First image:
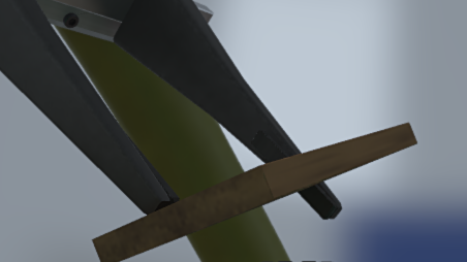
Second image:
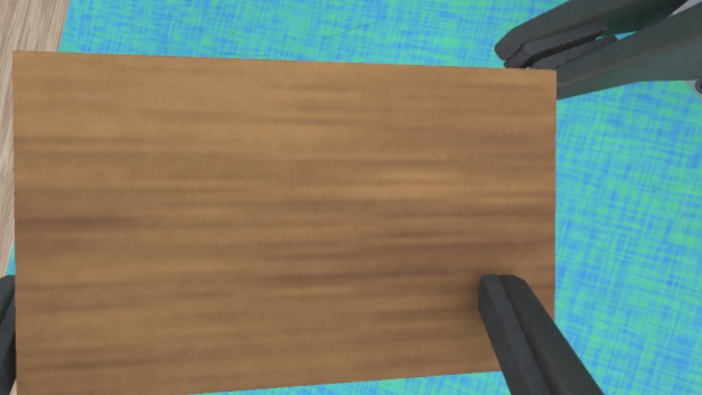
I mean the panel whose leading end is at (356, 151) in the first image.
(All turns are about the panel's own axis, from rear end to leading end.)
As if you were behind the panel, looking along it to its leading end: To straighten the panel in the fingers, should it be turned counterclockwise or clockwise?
counterclockwise
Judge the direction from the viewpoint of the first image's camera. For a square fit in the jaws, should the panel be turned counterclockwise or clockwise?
clockwise
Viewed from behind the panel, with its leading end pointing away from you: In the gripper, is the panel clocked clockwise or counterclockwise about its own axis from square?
clockwise
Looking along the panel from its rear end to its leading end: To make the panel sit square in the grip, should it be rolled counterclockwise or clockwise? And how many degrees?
14° counterclockwise
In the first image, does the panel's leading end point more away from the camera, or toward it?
toward
